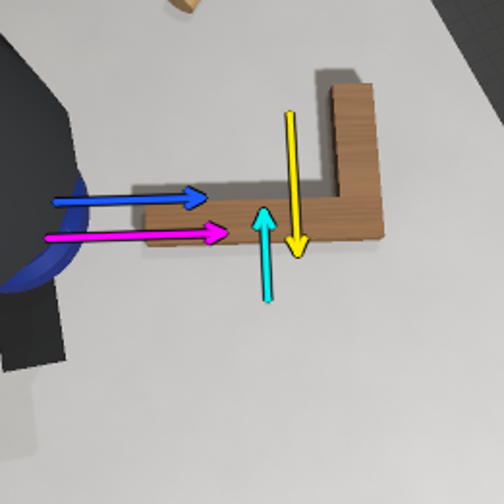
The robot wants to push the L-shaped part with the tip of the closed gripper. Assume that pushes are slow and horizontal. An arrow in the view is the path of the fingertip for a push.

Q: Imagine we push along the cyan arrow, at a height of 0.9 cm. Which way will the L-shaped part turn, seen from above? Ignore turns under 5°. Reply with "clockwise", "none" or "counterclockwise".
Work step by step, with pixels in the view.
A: The push goes from [267, 299] to [263, 211].
In the view, it goes mostly up.
The center of mass is at [294, 194].
The push's line passes left of the center of mass.
Pushing up, left of the center of mass, turns it clockwise.
Answer: clockwise
